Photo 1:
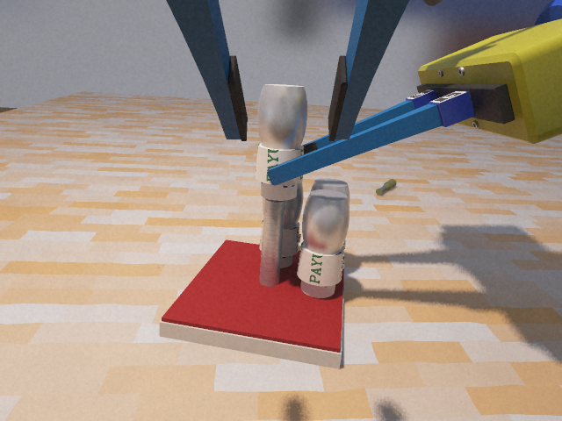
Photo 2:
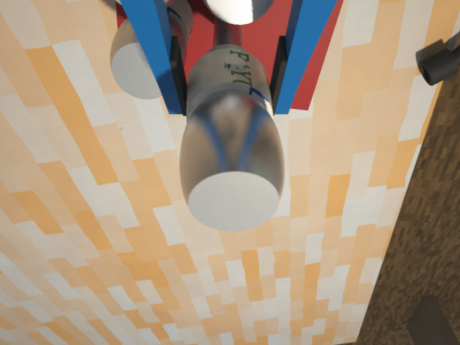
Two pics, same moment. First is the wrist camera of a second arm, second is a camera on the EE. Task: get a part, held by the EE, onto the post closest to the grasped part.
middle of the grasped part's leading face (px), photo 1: (278, 194)
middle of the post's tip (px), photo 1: (275, 198)
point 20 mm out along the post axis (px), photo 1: (277, 170)
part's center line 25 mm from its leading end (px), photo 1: (280, 159)
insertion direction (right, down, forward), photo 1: [-0.08, 0.95, 0.30]
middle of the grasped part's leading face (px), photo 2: (227, 72)
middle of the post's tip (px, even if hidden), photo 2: (227, 73)
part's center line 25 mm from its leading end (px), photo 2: (229, 106)
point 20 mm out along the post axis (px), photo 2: (227, 97)
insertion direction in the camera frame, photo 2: [0.00, -0.68, 0.73]
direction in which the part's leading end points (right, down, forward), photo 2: [-0.03, -0.70, 0.71]
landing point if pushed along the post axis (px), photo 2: (227, 69)
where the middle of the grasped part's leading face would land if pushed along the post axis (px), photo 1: (278, 199)
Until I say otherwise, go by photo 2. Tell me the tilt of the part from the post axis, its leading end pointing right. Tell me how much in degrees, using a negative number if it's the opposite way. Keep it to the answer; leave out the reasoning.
-1
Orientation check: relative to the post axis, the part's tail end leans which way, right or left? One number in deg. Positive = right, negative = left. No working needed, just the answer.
+1
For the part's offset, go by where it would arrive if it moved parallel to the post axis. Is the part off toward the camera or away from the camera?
toward the camera
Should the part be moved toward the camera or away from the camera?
away from the camera
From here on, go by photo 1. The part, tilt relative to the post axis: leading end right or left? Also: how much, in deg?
1 degree right
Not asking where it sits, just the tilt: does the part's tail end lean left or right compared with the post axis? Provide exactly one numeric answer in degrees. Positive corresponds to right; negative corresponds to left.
-1
